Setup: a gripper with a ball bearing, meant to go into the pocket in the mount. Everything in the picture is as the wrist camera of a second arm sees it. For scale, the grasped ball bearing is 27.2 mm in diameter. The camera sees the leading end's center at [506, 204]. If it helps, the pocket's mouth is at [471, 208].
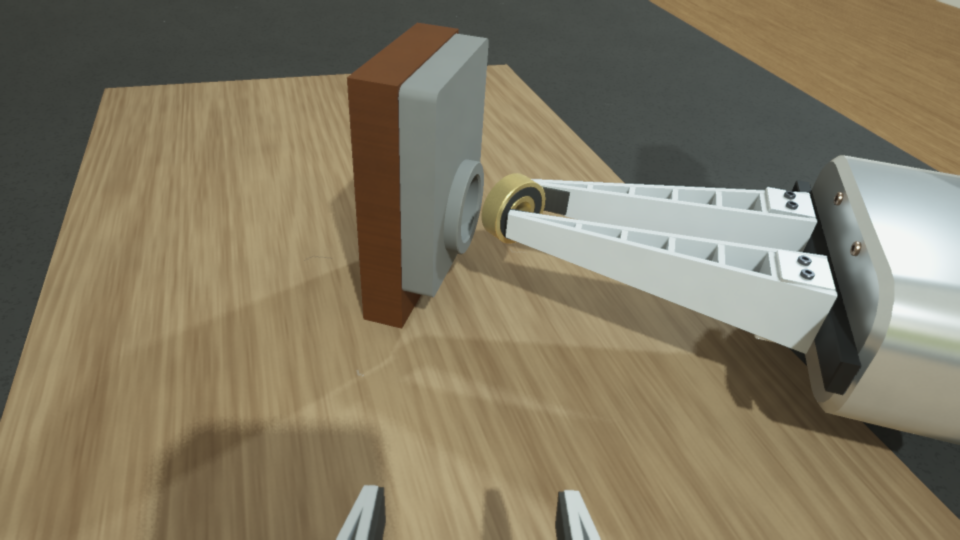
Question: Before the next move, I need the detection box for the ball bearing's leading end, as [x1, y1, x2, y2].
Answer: [481, 173, 531, 234]
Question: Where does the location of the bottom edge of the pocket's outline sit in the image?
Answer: [465, 240]
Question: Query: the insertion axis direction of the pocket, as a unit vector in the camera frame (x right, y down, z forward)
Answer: [-0.96, -0.21, 0.18]
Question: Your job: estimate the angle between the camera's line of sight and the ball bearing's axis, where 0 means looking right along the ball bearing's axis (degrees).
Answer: 52°
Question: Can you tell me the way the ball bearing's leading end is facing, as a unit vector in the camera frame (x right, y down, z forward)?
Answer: [-0.65, -0.48, 0.59]
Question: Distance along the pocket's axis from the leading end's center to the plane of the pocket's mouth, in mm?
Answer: 15 mm
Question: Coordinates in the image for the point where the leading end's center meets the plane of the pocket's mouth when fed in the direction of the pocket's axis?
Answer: [471, 197]
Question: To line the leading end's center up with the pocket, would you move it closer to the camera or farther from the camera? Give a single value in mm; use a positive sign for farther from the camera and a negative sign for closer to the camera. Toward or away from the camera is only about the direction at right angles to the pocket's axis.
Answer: +4
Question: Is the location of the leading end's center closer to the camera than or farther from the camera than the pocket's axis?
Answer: Closer
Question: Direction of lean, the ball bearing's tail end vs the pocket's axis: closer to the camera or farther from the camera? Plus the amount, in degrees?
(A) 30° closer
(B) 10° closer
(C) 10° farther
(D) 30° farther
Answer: A
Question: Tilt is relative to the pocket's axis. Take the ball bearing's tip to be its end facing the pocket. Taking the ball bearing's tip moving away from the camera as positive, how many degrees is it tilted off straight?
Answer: 30°
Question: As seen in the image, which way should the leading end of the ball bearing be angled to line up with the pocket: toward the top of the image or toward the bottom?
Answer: bottom
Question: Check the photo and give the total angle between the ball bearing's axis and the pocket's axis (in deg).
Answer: 34°
